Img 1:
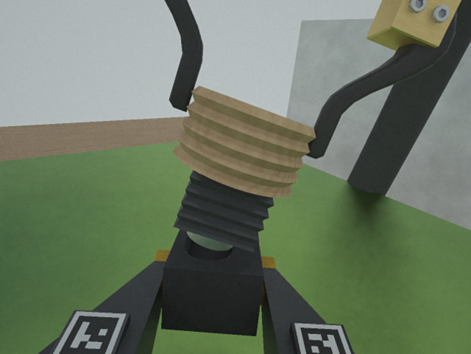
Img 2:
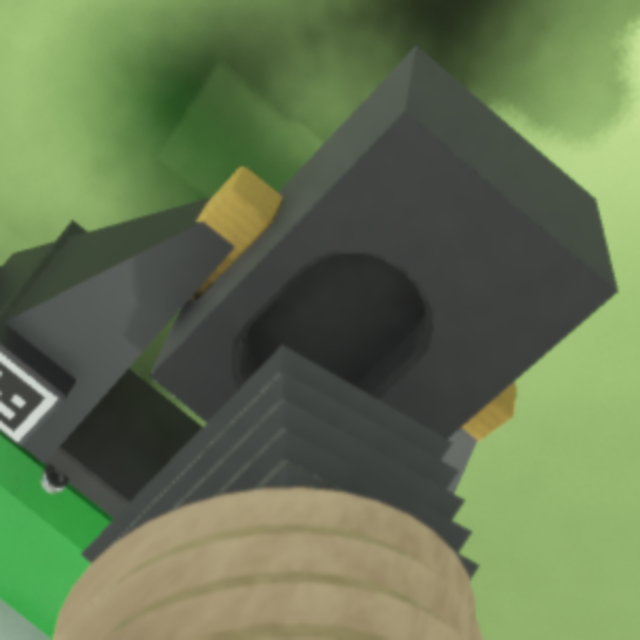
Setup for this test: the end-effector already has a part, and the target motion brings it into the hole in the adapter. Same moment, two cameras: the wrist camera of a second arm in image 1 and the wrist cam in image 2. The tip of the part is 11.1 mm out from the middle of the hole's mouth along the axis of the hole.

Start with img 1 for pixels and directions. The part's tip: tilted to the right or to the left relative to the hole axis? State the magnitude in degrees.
left, 14.6°
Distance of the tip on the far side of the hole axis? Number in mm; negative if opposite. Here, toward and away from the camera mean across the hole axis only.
-13.0
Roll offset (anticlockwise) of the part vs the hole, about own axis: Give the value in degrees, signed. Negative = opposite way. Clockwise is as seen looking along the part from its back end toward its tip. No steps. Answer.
+1.2
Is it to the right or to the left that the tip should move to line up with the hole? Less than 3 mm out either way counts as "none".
none
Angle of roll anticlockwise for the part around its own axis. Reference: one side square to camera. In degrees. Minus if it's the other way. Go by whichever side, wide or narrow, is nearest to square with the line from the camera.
+5.2
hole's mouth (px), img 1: (210, 240)
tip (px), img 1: (211, 230)
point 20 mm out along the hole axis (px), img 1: (213, 198)
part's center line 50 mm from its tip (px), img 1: (255, 107)
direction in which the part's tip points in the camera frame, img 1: [-0.34, 0.91, 0.23]
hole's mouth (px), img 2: (329, 344)
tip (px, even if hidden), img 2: (261, 452)
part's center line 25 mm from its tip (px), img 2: (263, 630)
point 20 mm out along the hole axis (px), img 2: (307, 438)
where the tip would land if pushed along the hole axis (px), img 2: (275, 401)
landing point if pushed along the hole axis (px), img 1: (209, 255)
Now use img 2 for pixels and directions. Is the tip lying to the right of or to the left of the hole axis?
left
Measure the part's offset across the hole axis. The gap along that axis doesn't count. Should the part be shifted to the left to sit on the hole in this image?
No
